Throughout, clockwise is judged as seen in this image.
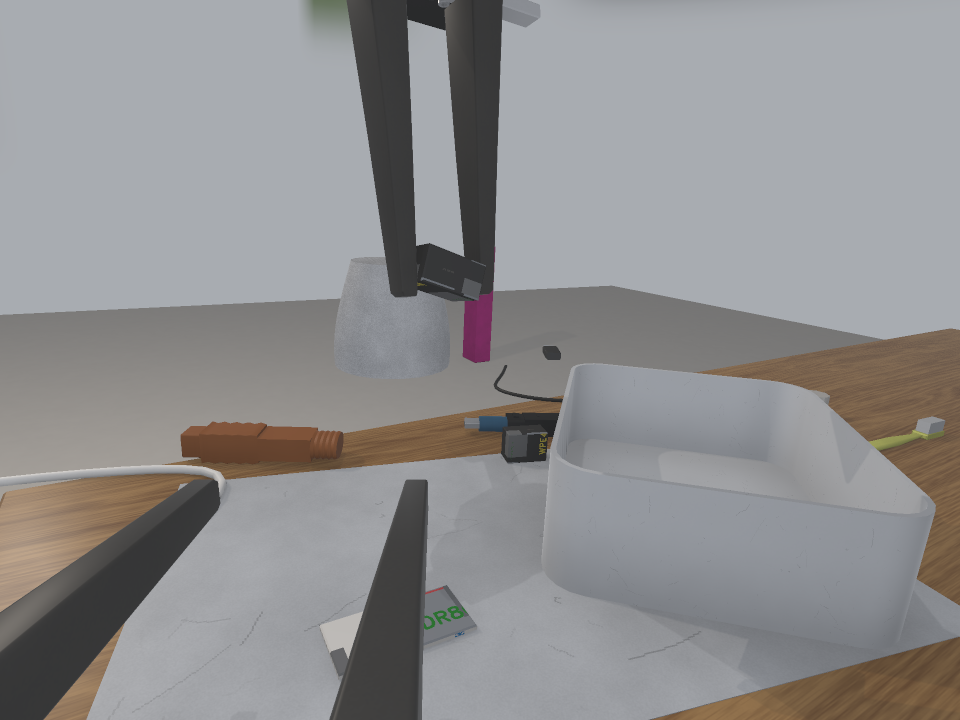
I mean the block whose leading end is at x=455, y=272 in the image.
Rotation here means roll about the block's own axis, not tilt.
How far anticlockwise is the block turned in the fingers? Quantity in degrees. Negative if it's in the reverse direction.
-17
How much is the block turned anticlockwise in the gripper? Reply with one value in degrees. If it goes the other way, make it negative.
-17
